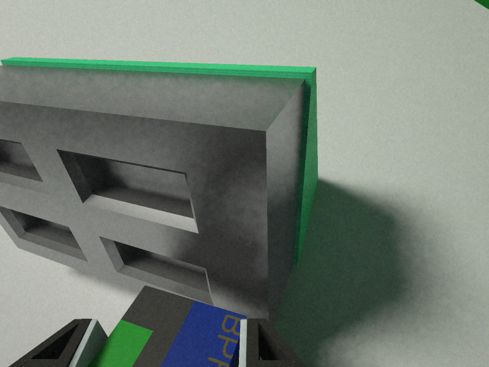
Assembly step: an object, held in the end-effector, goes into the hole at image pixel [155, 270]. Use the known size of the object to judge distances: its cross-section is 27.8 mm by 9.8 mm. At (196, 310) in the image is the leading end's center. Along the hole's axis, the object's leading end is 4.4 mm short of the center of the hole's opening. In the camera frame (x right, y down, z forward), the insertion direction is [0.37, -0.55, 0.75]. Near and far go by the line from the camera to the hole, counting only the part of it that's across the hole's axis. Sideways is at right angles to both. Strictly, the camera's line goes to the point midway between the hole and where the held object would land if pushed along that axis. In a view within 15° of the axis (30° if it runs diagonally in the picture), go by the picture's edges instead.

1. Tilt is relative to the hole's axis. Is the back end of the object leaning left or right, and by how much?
Right, 2°
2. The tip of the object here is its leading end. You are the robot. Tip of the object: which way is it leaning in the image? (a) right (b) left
b
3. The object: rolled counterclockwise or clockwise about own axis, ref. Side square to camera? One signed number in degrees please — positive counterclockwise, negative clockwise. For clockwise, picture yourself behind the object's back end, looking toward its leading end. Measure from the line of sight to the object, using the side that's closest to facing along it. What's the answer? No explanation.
+23
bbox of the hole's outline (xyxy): [106, 242, 206, 299]
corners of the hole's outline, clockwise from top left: (106, 242), (199, 271), (206, 299), (119, 269)
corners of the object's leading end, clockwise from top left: (145, 284), (246, 315), (248, 336), (154, 306)
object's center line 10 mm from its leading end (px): (175, 350)
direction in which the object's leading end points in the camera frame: [0.33, -0.57, 0.75]
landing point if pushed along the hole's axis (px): (204, 295)
